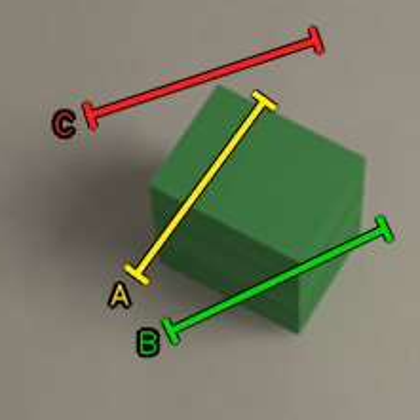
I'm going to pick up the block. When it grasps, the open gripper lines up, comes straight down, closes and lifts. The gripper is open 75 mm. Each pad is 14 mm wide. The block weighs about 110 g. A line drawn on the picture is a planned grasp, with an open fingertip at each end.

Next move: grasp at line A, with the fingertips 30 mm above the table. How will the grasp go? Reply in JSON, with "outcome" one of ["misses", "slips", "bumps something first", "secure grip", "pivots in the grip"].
{"outcome": "secure grip"}
